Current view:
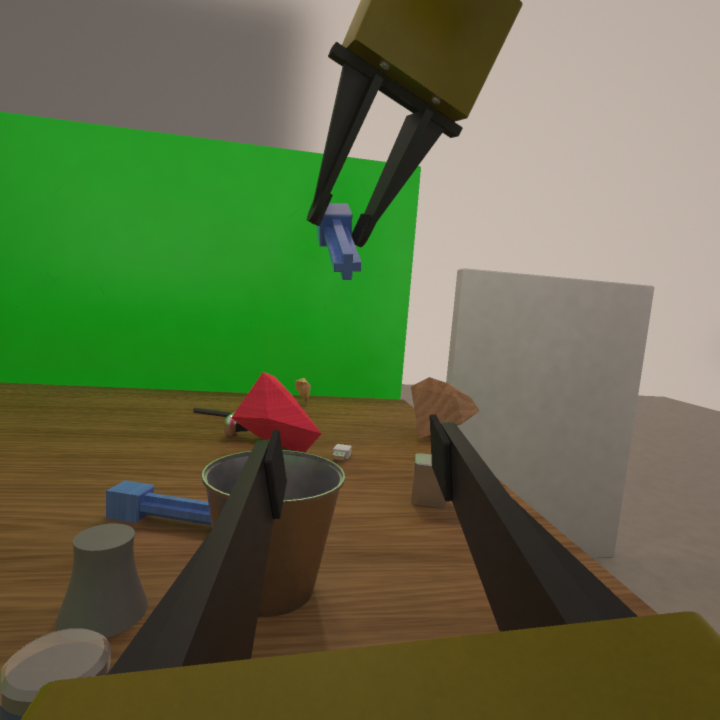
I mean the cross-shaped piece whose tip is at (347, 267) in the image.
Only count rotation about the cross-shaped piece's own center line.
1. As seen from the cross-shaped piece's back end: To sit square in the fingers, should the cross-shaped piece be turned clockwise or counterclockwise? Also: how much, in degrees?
28° counterclockwise

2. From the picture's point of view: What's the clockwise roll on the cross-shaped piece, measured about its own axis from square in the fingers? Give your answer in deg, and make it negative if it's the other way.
-28
